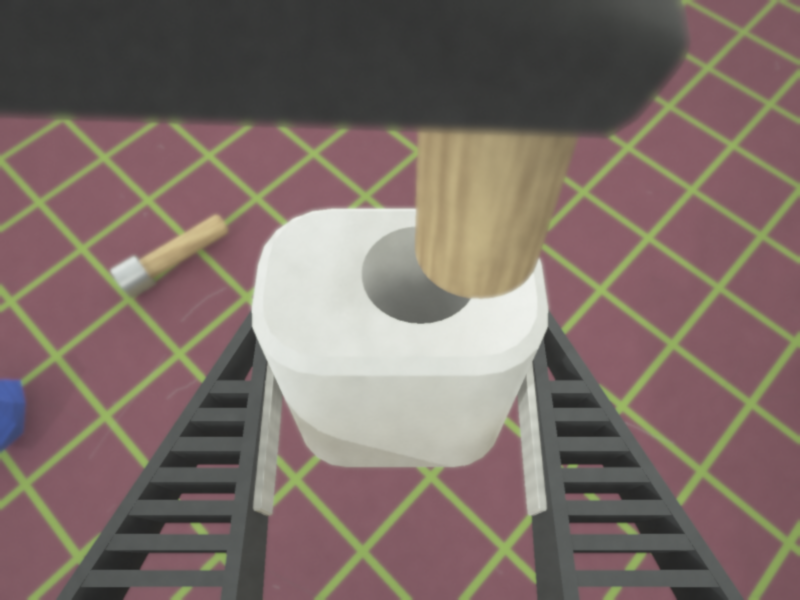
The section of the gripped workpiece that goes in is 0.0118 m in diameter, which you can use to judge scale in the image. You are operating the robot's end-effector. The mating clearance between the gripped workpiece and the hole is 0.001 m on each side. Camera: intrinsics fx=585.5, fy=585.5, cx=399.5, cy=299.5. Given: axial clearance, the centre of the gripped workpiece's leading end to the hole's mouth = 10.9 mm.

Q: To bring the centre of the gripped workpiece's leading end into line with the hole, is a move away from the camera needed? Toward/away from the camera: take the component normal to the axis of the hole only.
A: Yes
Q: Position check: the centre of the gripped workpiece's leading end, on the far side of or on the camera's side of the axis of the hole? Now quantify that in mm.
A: 5 mm to the camera's side
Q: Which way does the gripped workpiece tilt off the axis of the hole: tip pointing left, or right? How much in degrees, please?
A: 0°
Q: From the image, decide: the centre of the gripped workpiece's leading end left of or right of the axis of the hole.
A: Right
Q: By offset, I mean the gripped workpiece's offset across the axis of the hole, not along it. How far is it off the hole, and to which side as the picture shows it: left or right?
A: 6 mm to the right
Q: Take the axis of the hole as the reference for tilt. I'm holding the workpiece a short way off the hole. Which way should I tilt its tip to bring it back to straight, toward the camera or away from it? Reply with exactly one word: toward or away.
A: away
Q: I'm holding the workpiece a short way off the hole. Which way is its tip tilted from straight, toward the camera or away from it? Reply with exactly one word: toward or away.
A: toward
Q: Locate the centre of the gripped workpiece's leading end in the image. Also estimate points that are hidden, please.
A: (474, 256)
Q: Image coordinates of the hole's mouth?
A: (419, 272)
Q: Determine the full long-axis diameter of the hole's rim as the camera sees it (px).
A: 117
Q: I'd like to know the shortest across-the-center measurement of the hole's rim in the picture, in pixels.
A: 97
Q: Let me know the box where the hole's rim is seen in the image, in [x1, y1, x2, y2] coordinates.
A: [361, 226, 478, 323]
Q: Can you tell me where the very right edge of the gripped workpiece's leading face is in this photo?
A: (518, 261)
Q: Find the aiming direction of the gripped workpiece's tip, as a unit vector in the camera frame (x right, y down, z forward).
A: [0.00, 0.54, 0.84]
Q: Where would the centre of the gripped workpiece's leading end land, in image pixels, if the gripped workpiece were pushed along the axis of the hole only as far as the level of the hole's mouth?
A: (464, 312)
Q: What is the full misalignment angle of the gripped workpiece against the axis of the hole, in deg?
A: 2
